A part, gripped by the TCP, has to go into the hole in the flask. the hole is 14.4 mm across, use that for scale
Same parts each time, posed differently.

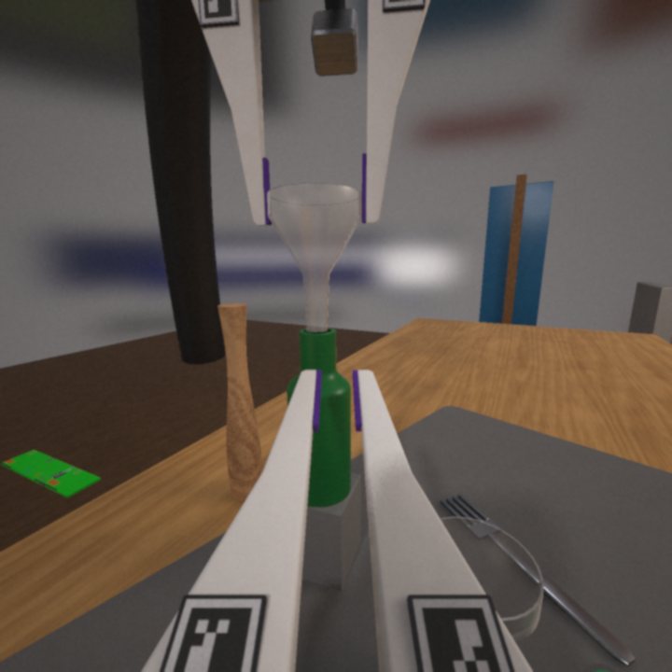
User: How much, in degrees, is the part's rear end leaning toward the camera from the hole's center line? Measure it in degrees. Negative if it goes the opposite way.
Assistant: -3
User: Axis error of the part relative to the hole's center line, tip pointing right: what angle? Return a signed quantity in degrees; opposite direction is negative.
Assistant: -1
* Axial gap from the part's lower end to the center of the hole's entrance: 0.4 mm

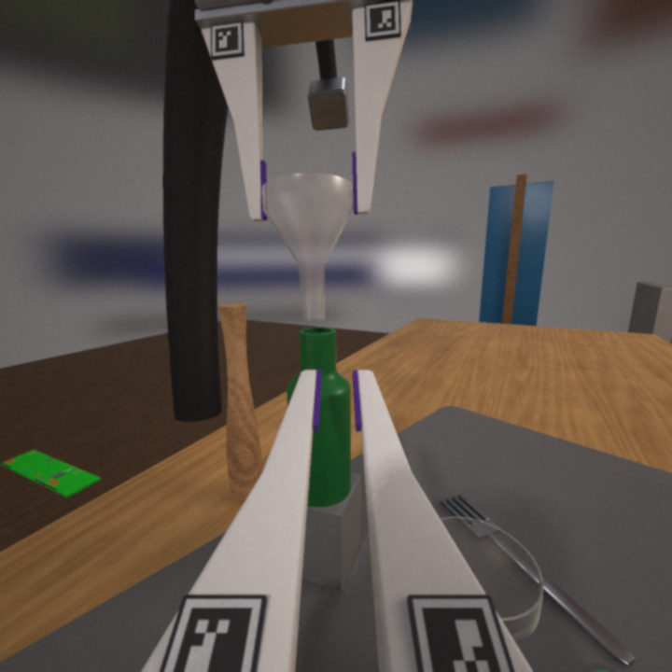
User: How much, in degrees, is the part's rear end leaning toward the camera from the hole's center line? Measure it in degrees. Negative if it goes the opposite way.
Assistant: -7
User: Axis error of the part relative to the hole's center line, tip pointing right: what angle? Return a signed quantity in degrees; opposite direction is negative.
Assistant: 1
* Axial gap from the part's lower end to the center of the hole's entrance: 5.0 mm

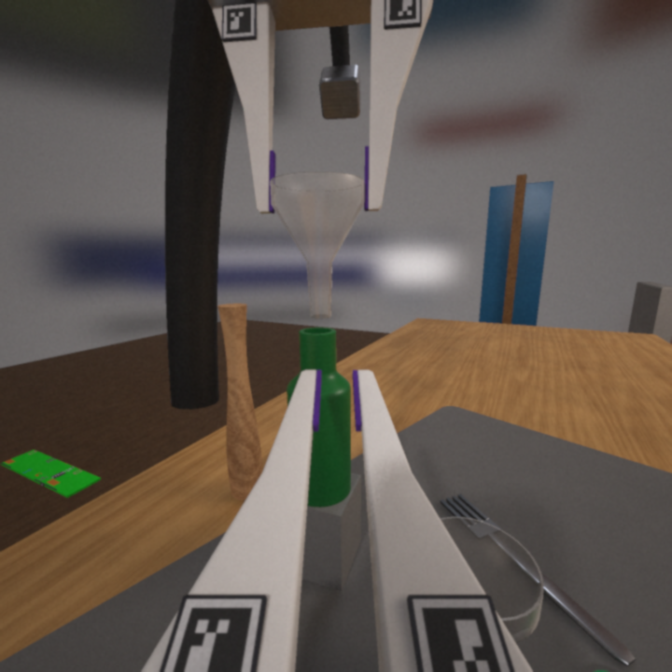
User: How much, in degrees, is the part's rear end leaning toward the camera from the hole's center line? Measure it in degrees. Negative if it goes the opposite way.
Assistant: 0
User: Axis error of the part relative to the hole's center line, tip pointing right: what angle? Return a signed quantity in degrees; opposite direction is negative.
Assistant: 0
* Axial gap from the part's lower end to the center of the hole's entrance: 6.4 mm

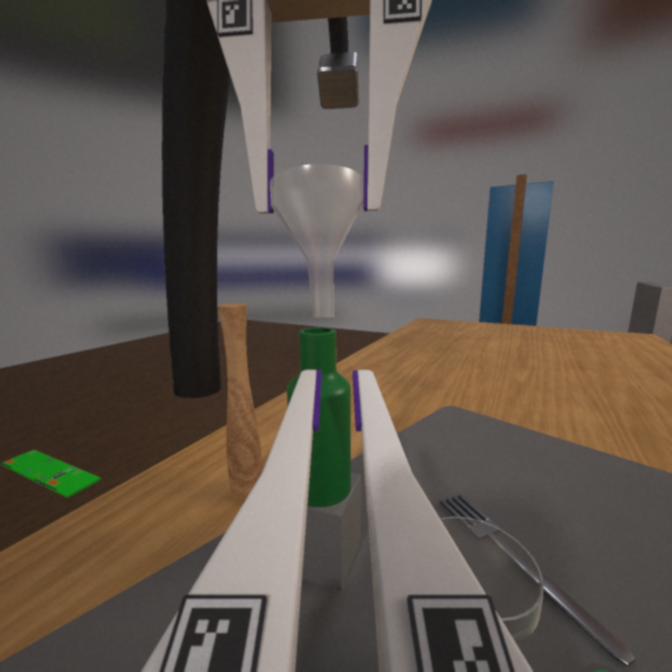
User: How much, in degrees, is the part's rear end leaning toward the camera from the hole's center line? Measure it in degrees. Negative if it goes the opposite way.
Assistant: -9
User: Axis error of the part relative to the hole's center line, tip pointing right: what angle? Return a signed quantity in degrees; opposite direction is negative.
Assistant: 2
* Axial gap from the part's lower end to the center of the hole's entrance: 7.2 mm

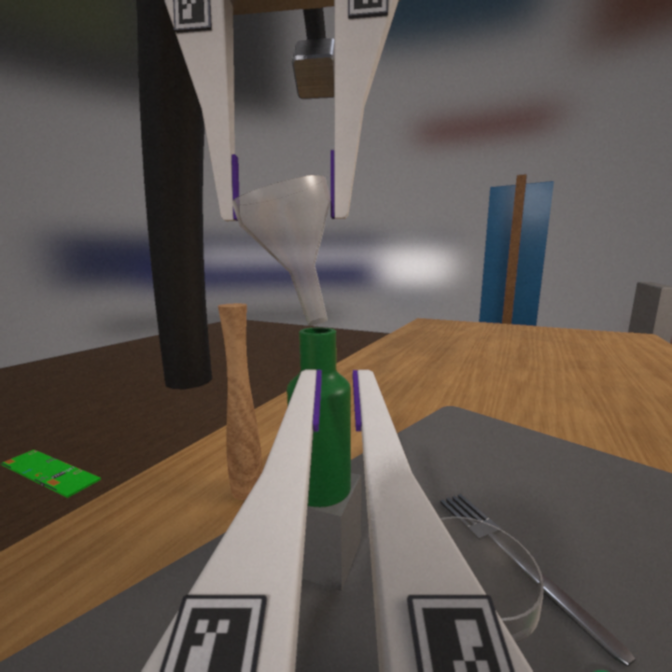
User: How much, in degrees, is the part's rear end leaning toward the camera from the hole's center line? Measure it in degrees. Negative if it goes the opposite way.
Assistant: 2
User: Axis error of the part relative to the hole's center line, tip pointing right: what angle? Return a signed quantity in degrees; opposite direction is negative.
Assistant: 15
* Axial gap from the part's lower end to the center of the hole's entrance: 4.1 mm

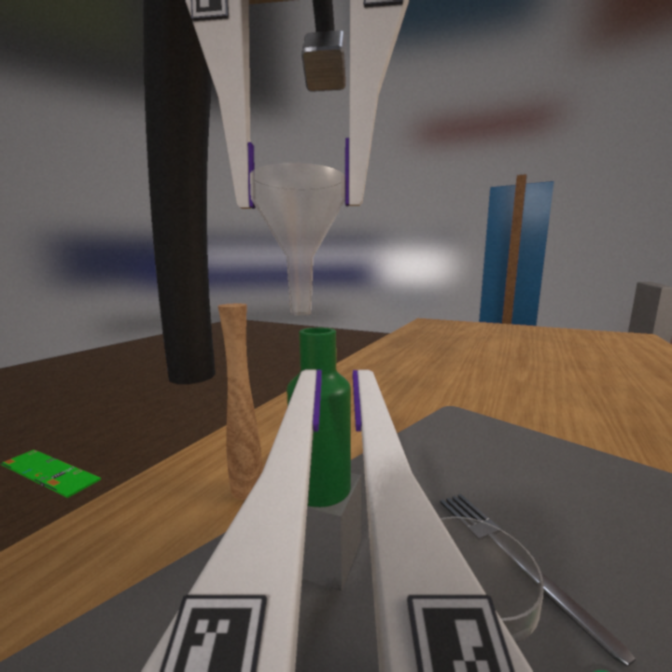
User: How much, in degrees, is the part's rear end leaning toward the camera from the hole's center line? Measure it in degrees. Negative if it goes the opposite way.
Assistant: -3
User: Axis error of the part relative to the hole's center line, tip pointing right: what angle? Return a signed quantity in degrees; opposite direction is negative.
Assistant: -1
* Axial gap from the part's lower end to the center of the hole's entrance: 8.5 mm

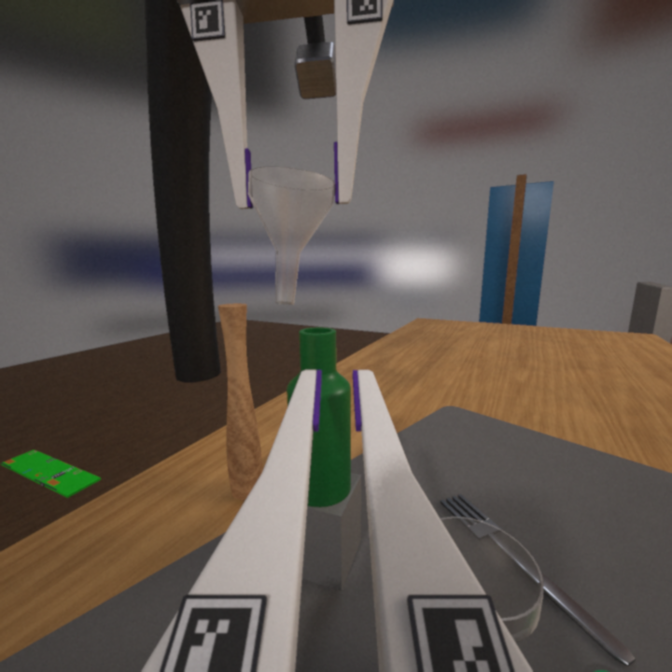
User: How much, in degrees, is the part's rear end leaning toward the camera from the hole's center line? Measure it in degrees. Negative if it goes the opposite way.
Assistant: -1
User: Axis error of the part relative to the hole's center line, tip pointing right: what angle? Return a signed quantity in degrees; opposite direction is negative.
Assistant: -6
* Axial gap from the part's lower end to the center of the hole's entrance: 11.7 mm

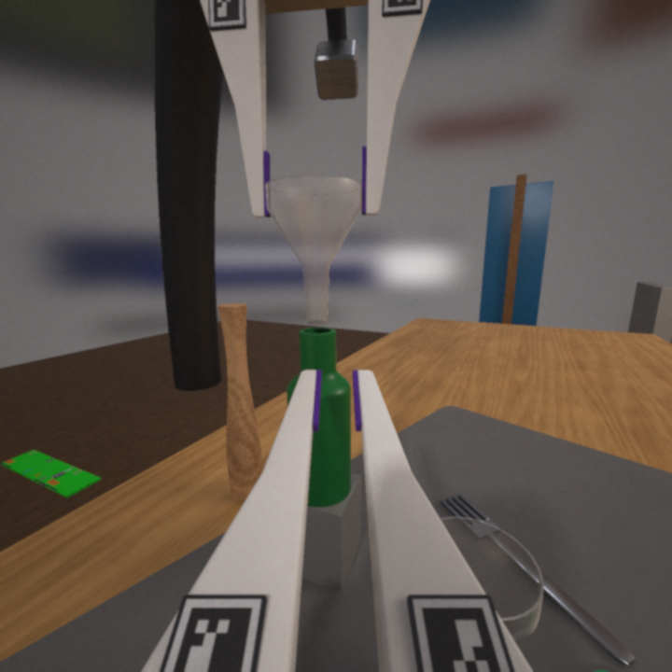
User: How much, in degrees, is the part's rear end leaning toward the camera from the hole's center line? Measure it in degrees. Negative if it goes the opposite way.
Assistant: 0
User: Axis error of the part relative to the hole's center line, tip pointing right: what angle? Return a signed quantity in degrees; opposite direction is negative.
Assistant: 0
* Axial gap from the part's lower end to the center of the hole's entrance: 4.0 mm
